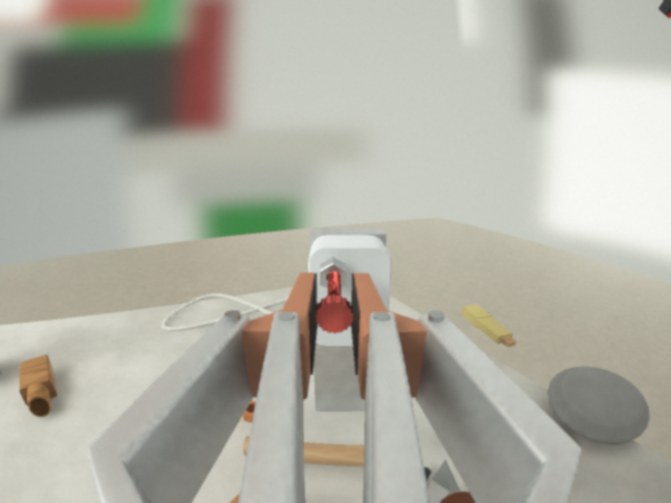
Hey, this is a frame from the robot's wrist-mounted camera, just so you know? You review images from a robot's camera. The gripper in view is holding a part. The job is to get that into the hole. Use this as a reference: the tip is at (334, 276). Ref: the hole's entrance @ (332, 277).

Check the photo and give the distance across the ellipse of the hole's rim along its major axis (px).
13

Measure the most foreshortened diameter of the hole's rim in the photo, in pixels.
12

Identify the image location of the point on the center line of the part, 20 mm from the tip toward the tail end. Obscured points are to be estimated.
(334, 297)

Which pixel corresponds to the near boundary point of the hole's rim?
(332, 271)

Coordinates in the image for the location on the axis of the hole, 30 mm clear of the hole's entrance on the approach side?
(332, 303)

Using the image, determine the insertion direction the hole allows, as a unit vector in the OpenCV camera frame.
[0.00, -0.27, 0.96]

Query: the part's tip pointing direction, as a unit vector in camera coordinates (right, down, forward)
[0.00, -0.36, 0.93]

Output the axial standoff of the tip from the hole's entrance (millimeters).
4

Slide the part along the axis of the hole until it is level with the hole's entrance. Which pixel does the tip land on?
(334, 273)

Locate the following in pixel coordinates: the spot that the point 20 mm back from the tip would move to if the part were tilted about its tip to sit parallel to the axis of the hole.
(334, 292)

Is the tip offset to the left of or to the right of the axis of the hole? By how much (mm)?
1 mm right

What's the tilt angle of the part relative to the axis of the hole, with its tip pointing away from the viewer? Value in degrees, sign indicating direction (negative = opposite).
-6

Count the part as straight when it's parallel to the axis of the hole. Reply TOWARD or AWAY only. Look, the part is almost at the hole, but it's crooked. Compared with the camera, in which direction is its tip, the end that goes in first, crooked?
TOWARD

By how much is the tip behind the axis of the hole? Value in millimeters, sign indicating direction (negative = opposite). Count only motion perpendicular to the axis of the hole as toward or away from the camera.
-2

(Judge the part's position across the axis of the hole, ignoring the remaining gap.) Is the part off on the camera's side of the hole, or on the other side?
the camera's side

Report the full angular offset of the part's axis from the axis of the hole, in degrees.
6

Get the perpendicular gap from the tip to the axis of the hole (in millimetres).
2
